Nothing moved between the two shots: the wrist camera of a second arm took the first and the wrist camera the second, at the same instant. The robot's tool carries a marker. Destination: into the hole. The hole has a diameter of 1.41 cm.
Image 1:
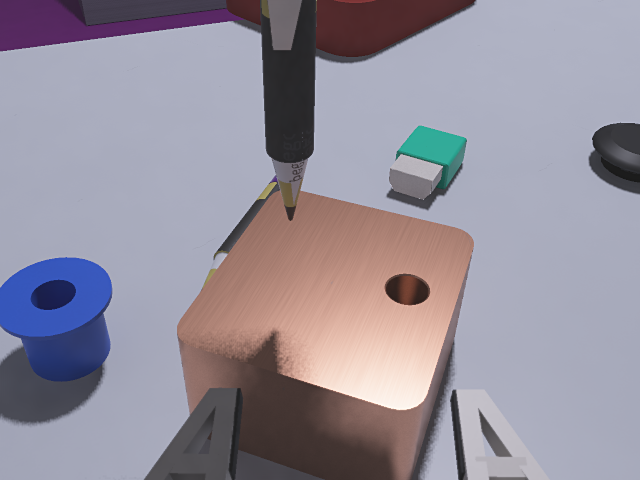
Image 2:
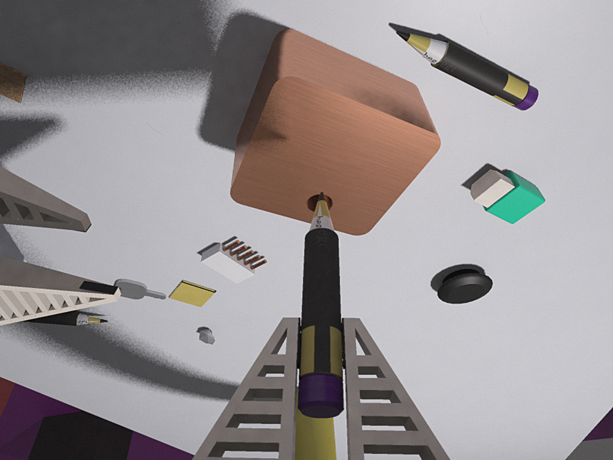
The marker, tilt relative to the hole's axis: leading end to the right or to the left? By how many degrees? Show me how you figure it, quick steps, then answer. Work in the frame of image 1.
Leading end at [290, 219]
50 mm back along its center line: [289, 68]
If it were straight, that would be at [289, 61]
The difference has a component of 1.0 px to the right
At about 4.02 px/mm, that's 1.0 / 4.02 = 0.2 mm
Its rear end leans asin(0.2 / 50) = 0° that way
Final answer: 0 deg

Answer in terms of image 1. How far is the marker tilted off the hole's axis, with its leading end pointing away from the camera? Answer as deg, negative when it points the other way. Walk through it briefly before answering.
If it were straight, the marker would be seen about 52° from end-on
It's seen about 48° from end-on
Its rear end leans 52 - 48 = 4° nearer to the camera, so its leading end points further from the camera
Final answer: 4

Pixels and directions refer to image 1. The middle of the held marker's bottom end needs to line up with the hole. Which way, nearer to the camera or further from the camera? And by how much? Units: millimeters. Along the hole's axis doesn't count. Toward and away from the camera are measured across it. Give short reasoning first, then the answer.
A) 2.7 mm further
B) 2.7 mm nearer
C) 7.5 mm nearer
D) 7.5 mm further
Image 1: leading end at [290, 219], hole at [407, 289]
Image 2: leading end at [321, 193], hole at [319, 204]
Let g be the gap along the axis, d the offset away from image 1's camera, and s the offset to the right in image 1
s ≈ -37.7 mm
In image 1 it looks 15.3 mm out along the axis: 0.73 g + 0.68 d + 0.07 s = 15.3
In image 2 it looks 1.4 mm across the axis (right is positive): 0.97 d - 0.23 s = 1.4
Solving: g = 31.6 mm, d = -7.5 mm
Final answer: D
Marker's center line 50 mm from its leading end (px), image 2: [321, 293]
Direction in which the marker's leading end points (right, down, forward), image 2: [0.03, -0.75, 0.66]
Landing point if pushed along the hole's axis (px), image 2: [317, 147]
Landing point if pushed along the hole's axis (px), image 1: [291, 296]
